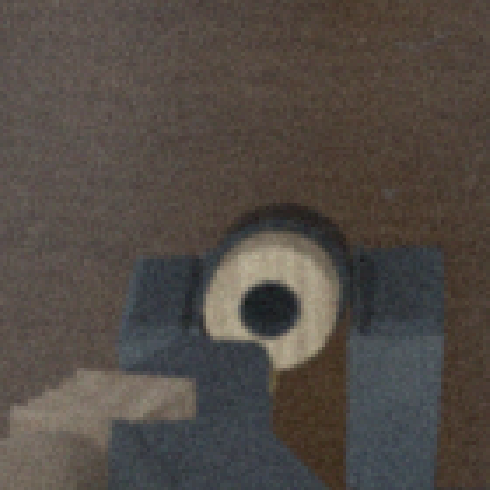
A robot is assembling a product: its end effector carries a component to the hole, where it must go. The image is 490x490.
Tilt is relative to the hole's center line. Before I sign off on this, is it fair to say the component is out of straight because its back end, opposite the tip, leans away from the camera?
Yes

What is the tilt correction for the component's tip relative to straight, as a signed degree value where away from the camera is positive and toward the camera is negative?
+4.6°

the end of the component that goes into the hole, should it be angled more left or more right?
left

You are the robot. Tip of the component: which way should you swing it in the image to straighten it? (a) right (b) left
b
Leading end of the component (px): [249, 372]
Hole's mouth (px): [269, 309]
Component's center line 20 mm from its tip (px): [176, 422]
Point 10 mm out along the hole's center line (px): [264, 329]
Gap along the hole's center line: 34.6 mm
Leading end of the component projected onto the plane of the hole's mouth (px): [271, 298]
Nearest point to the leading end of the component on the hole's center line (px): [247, 384]
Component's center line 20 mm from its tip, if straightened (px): [233, 426]
